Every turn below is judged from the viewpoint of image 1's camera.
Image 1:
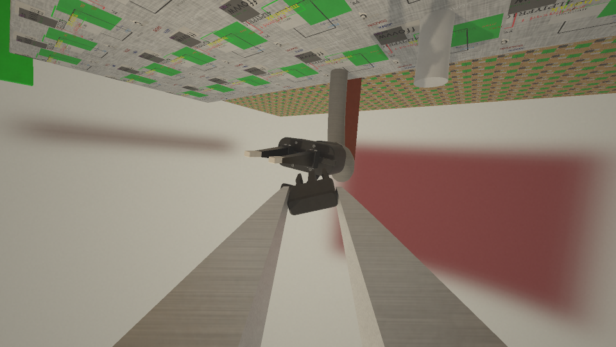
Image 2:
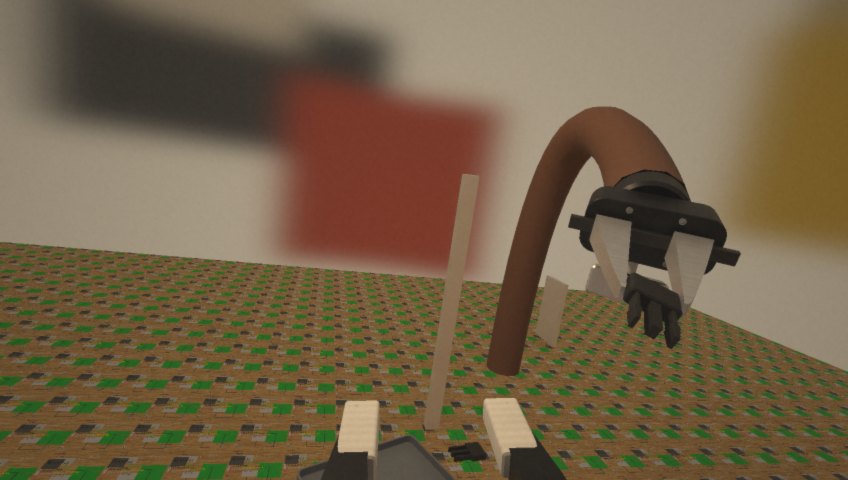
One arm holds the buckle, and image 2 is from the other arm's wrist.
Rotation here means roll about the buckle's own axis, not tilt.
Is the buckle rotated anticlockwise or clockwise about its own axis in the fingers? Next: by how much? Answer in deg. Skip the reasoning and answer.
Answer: anticlockwise, 14°
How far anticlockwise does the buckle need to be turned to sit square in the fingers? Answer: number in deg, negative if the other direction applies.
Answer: -14
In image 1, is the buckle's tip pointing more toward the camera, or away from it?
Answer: away
